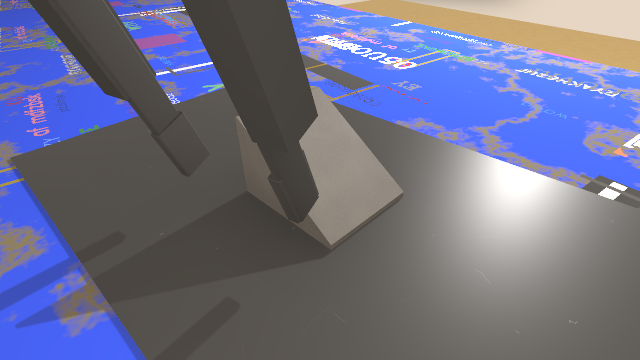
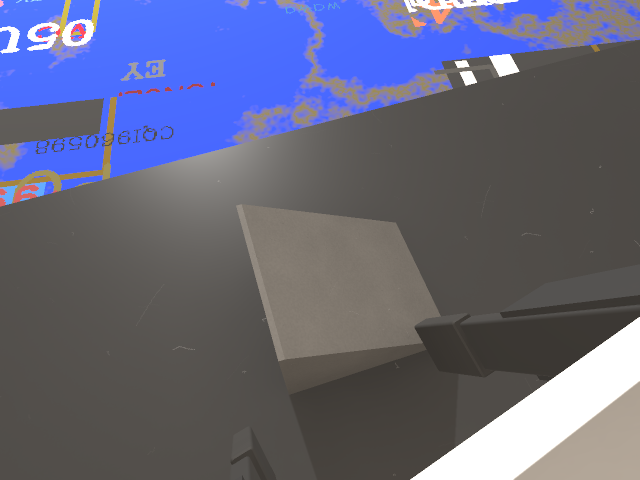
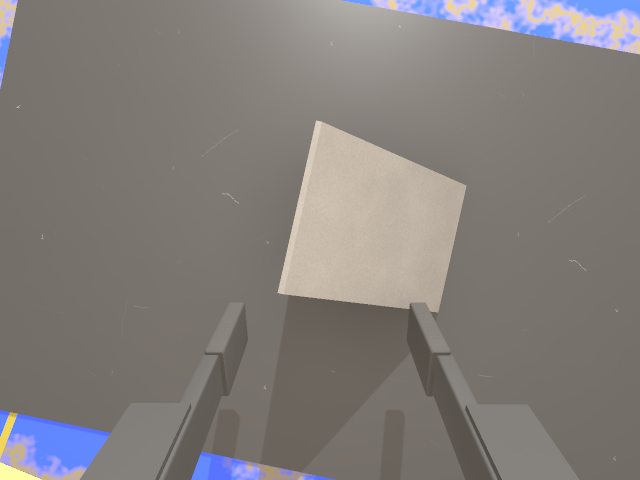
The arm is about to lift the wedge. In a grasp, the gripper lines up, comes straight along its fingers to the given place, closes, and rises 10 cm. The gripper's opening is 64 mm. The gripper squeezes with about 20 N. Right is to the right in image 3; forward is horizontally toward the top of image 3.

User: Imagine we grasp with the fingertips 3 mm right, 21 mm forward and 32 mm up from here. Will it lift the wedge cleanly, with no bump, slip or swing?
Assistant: No.
